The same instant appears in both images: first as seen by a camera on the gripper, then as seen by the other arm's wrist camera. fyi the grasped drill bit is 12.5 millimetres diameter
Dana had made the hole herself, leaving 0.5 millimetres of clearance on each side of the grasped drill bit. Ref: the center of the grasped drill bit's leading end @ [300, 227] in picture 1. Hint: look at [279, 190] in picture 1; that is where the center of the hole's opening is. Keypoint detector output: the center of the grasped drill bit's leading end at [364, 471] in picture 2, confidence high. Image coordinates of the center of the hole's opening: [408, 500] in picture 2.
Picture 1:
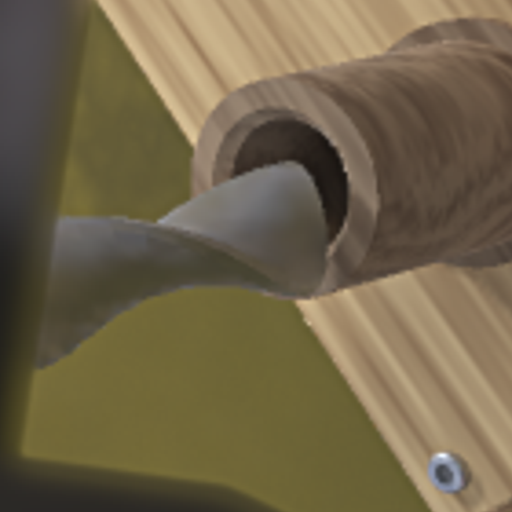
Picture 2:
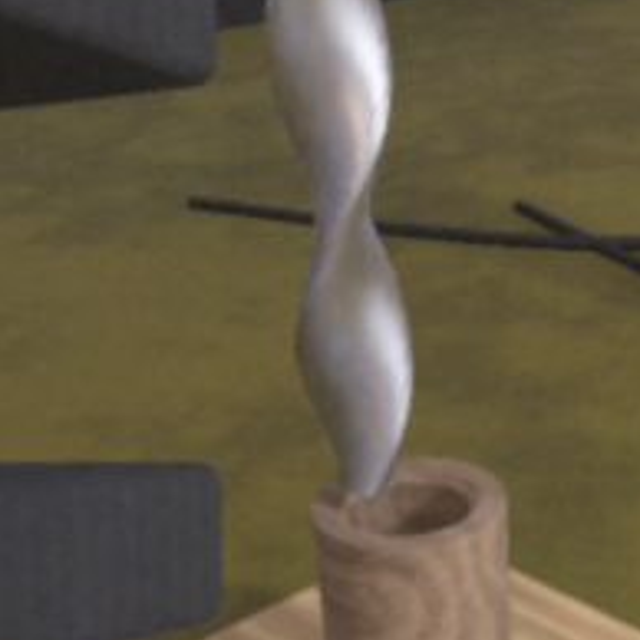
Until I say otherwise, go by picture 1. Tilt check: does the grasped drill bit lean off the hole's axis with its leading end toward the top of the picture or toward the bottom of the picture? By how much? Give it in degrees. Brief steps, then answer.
Leading end at [300, 227]
20 mm back along its center line: [139, 268]
If it were straight, that would be at [138, 270]
The difference has a component of 1.7 px toward the top of the picture
At about 11.42 px/mm, that's 1.7 / 11.42 = 0.1 mm
Its tail end leans asin(0.1 / 20) = 0° that way
Final answer: 0°
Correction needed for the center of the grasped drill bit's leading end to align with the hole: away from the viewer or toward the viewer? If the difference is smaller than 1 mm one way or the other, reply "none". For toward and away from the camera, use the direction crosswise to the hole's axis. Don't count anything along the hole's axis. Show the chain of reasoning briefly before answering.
Picture 1: leading end at [300, 227], hole at [279, 190]
Picture 2: leading end at [364, 471], hole at [408, 500]
Let g be the gap along the axis, d the offset away from picture 1's camera, and s the offset downward in picture 1
s ≈ 3.8 mm
In picture 1 it looks -1.0 mm out along the axis: 0.67 g + 0.74 d - 0.01 s = -1.0
In picture 2 it looks -4.6 mm across the axis (right is positive): 0.96 d - 0.29 s = -4.6
Solving: g = 2.6 mm, d = -3.6 mm
Final answer: away
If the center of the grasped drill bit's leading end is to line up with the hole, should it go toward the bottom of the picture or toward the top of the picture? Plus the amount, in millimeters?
up, 3.8 mm
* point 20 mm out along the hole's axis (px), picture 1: [120, 230]
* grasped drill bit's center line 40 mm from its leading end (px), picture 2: [332, 113]
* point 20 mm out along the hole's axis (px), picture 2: [395, 329]
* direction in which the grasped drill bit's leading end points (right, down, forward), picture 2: [0.07, 0.92, 0.40]
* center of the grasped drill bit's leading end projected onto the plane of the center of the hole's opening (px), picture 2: [365, 492]
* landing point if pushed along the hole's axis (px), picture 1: [321, 221]
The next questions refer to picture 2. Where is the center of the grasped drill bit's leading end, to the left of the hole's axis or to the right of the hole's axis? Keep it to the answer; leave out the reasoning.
left
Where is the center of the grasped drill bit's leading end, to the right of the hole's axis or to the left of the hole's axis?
left
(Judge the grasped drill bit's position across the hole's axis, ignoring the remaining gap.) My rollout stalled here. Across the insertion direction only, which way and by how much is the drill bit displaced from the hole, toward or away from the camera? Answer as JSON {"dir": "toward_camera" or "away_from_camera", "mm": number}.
{"dir": "away_from_camera", "mm": 2.7}
